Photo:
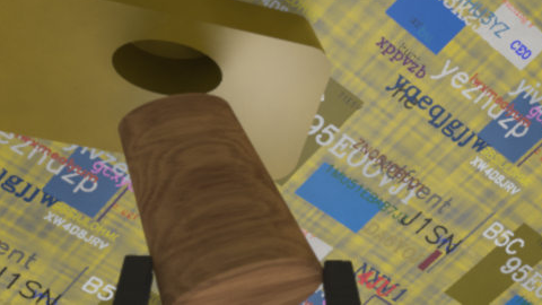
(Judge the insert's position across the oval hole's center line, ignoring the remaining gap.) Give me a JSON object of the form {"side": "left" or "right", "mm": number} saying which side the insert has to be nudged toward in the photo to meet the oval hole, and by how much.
{"side": "left", "mm": 3.3}
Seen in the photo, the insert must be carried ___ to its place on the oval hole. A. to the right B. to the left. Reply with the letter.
B
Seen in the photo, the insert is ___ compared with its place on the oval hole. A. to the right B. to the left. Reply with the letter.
A
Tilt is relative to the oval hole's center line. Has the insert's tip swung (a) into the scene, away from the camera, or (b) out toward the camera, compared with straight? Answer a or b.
b
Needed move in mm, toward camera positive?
8.3 mm
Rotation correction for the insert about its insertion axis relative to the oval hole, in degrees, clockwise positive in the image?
+15.2
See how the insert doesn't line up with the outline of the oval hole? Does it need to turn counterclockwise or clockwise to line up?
clockwise
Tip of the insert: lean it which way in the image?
Right
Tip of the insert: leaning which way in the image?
Left
